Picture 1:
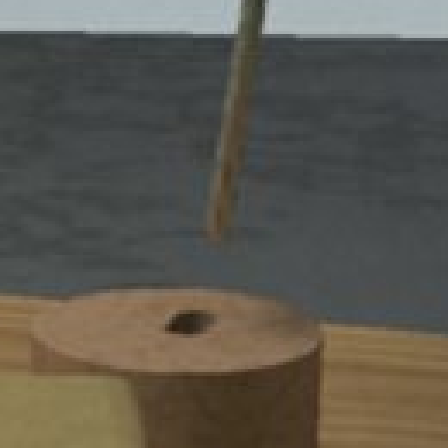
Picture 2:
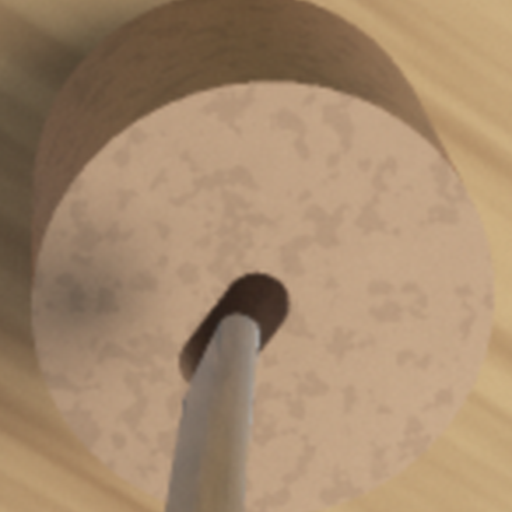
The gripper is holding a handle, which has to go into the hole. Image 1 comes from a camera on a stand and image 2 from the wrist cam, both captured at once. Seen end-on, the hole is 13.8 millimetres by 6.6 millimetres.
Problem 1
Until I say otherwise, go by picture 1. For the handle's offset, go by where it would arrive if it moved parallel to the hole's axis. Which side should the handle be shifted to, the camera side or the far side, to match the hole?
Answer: The far side, 3 mm.
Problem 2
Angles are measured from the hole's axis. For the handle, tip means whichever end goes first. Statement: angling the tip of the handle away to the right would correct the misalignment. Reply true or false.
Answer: true
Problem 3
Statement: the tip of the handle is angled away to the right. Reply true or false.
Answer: false
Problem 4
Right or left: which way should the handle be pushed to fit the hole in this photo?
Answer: It should be pushed to the left.
